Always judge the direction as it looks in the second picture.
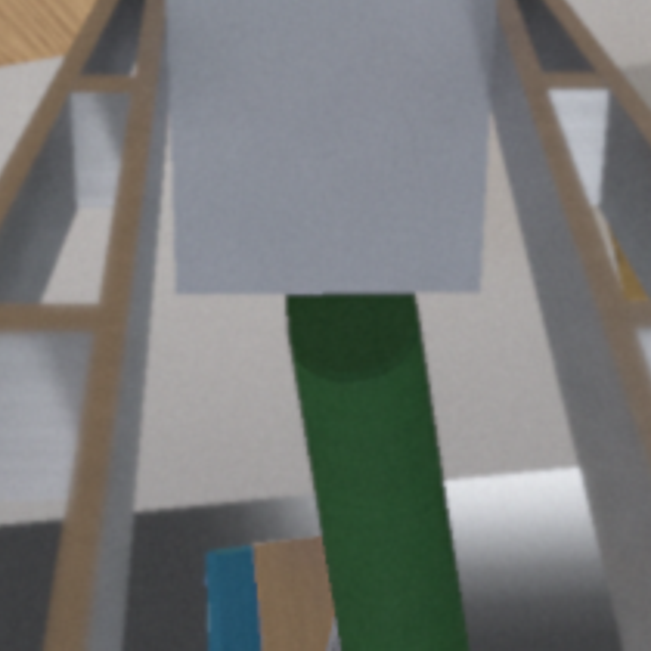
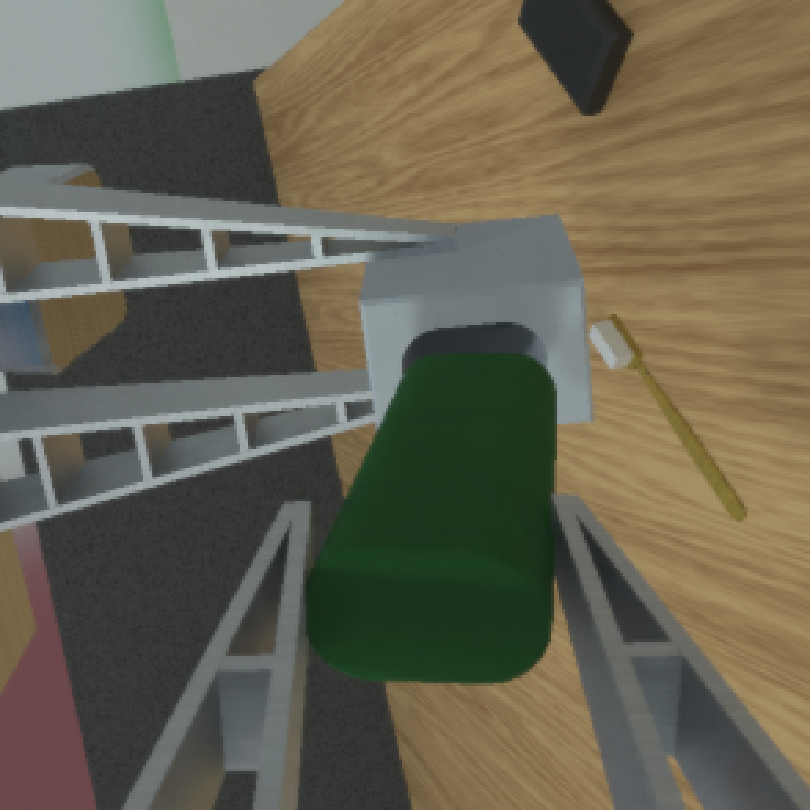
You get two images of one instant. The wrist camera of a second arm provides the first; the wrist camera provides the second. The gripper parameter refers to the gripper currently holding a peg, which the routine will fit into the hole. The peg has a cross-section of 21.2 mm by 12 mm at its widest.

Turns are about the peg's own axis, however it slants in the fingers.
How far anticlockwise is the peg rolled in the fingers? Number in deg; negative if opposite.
3
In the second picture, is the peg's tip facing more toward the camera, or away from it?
away
